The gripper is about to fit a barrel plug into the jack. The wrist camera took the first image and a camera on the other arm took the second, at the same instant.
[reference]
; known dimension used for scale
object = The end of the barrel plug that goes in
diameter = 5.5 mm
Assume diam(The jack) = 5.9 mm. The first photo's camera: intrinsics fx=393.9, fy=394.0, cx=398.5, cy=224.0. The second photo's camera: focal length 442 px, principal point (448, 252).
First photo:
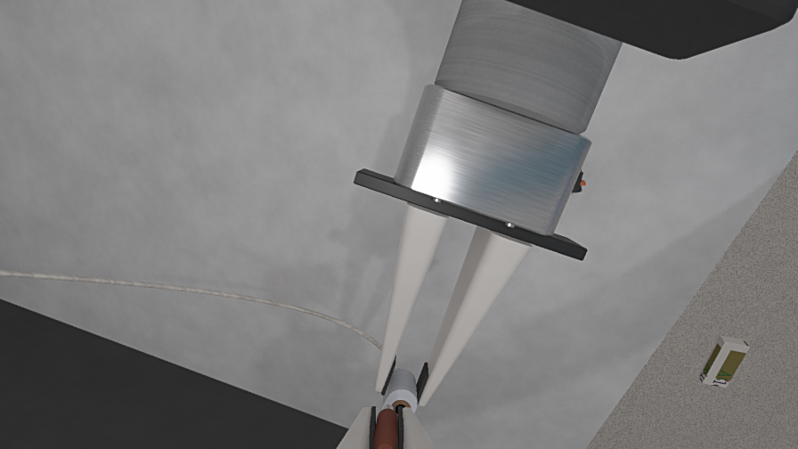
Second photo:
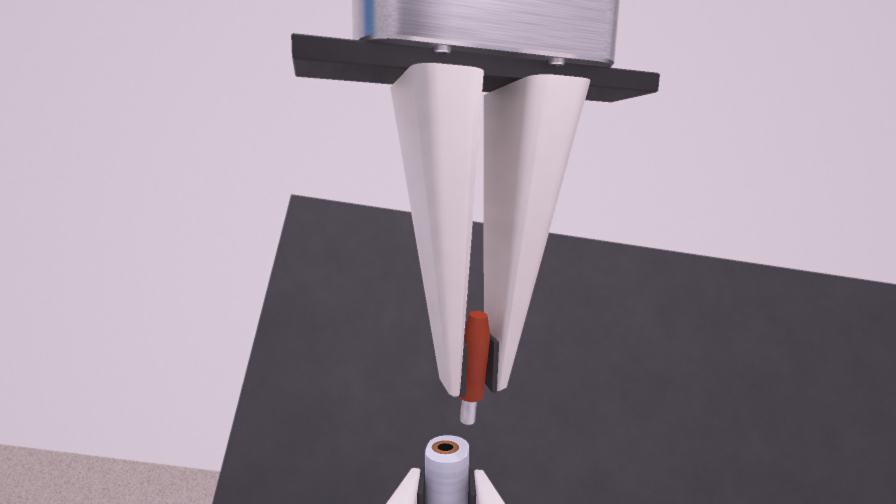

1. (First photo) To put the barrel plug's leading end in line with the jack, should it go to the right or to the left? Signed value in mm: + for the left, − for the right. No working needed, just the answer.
-5.9

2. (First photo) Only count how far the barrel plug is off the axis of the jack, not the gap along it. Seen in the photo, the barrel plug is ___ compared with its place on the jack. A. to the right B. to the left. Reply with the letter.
B
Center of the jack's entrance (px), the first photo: (400, 409)
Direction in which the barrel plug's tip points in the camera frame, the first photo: [0.00, 0.11, 0.99]

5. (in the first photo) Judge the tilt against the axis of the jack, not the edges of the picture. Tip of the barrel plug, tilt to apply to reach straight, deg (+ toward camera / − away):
13°

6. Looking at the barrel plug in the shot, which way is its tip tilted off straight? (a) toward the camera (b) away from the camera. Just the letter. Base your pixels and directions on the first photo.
b

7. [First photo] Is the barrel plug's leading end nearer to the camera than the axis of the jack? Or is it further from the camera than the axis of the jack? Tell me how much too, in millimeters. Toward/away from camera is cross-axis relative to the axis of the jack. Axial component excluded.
Nearer, 7.1 mm

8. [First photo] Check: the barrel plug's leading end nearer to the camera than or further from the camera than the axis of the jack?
Nearer
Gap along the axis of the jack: 12.0 mm
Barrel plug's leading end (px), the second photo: (467, 421)
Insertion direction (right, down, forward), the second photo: [-0.01, 1.00, 0.05]
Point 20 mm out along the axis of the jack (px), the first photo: (400, 436)
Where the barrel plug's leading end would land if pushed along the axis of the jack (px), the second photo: (466, 454)
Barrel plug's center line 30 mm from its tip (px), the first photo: (386, 438)
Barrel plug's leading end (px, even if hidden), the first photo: (388, 410)
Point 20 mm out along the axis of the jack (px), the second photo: (445, 393)
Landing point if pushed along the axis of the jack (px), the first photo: (389, 395)
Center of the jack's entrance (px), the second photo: (445, 447)
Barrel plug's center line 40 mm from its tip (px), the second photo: (478, 317)

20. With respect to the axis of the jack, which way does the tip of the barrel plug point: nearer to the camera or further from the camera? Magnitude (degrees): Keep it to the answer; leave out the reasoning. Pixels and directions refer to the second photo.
Further, 13 degrees

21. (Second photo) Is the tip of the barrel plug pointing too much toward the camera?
No
